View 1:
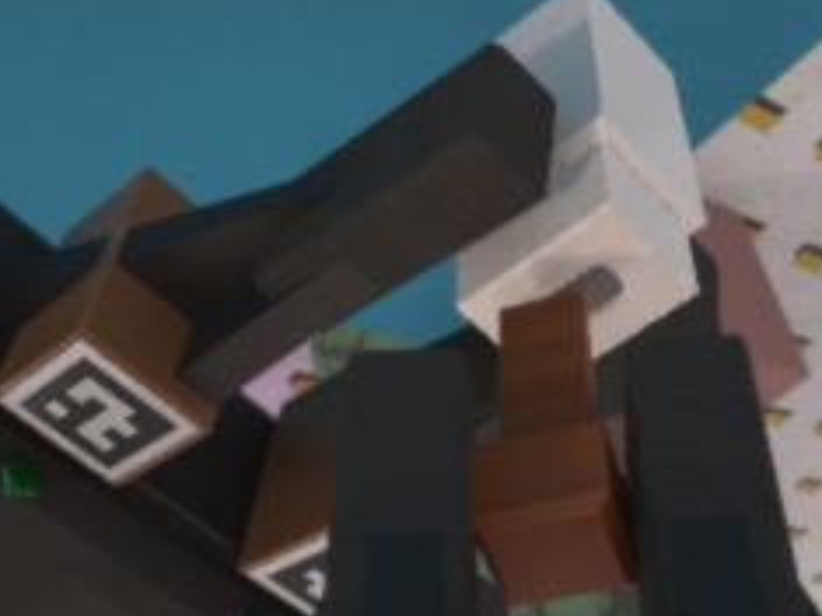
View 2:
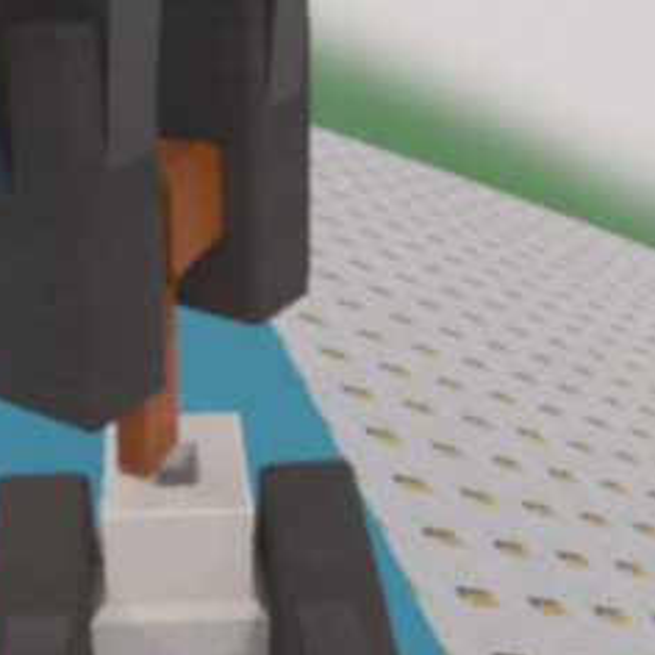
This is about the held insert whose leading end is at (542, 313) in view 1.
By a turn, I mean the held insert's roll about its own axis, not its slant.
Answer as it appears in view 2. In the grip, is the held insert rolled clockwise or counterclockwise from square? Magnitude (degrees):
Counterclockwise, 14°
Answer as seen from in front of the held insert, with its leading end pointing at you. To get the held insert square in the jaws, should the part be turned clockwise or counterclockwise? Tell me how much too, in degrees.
Counterclockwise, 14°
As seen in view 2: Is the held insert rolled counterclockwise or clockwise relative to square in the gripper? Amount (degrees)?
Counterclockwise, 14°
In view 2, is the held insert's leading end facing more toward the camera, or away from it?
Away
